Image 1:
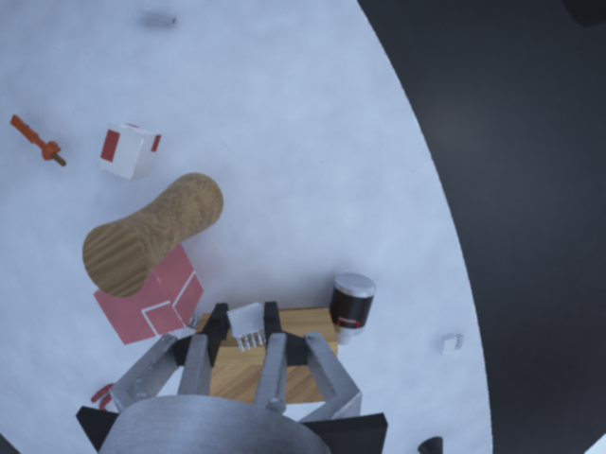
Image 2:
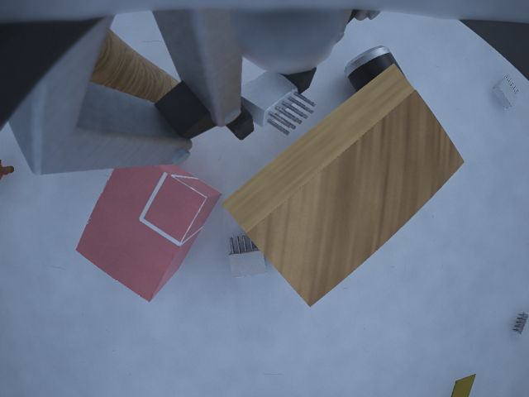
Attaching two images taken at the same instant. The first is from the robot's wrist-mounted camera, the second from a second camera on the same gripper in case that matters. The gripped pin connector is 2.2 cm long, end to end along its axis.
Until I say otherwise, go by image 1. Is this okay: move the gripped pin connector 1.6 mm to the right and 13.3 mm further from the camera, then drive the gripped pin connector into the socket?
No. Tilt the gripped pin connector's back end 10° to the right and 19° nearer to the camera, pivoting on its leading end. Twist it 24° clockwise, as seen from its back end. Then make that move, and slide it straight in.
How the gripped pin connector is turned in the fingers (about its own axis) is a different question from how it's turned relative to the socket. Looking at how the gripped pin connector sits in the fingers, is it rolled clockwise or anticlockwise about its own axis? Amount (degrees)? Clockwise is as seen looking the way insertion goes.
22° anticlockwise
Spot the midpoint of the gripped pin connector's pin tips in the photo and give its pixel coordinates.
[254, 346]
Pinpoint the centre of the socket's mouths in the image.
[256, 338]
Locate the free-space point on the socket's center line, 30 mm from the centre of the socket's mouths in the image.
[251, 292]
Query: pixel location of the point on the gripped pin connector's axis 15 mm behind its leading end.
[246, 320]
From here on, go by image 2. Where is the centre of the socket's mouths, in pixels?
[303, 135]
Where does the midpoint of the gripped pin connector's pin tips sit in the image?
[301, 119]
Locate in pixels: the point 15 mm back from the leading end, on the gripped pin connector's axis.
[266, 96]
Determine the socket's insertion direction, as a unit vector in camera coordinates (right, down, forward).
[0.64, 0.77, 0.06]
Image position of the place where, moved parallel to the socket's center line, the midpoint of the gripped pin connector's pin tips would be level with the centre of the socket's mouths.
[310, 128]
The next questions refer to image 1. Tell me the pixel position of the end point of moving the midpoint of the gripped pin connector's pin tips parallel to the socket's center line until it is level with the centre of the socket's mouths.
[255, 352]
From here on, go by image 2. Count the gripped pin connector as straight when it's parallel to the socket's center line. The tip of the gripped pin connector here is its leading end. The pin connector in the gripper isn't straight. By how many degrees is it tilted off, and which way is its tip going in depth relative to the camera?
15°, tip toward the camera
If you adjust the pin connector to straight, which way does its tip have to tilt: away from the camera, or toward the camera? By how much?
Away from the camera, 15 degrees
